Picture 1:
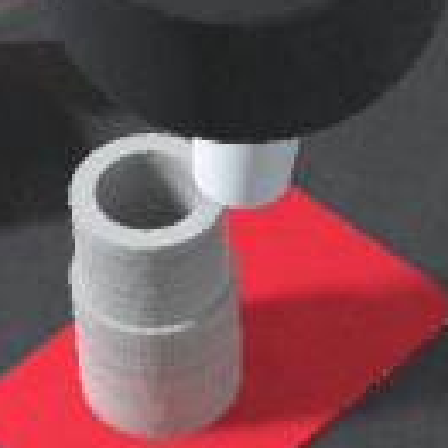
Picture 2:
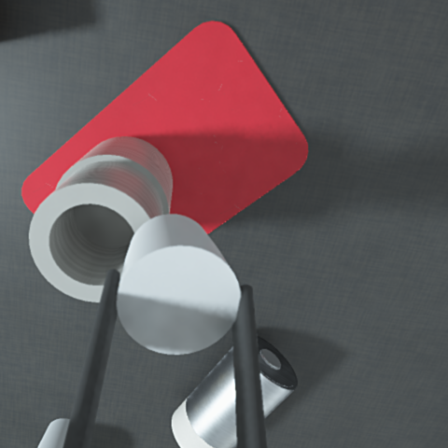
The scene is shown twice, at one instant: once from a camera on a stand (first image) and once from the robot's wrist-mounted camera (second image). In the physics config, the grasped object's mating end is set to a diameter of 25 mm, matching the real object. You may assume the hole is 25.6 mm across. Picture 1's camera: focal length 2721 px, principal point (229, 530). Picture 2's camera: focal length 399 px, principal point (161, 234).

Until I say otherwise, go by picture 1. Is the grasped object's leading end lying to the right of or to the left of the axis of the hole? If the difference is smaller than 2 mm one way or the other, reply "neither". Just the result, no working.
Right

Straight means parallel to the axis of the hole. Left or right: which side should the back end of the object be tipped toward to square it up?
Left

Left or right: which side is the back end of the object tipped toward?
Right

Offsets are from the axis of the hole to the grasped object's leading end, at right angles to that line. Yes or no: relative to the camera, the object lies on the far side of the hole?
Yes

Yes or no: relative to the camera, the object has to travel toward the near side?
Yes

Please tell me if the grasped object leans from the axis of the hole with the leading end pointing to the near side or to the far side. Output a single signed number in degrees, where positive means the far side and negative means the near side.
-2
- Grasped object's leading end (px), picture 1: (241, 174)
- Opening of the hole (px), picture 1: (148, 190)
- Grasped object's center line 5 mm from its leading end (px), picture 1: (243, 158)
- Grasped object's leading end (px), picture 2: (170, 252)
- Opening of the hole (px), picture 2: (93, 246)
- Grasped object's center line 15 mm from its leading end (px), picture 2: (174, 277)
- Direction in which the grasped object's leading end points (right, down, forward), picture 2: [-0.05, -0.36, 0.93]
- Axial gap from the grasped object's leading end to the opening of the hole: 2.3 mm
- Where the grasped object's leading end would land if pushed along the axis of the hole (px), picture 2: (170, 249)
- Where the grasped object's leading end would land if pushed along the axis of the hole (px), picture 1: (241, 181)

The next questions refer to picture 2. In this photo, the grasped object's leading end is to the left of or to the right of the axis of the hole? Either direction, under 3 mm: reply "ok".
Right

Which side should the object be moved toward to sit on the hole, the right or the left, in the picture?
left

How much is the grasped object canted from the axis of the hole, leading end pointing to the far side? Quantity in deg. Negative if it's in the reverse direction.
3
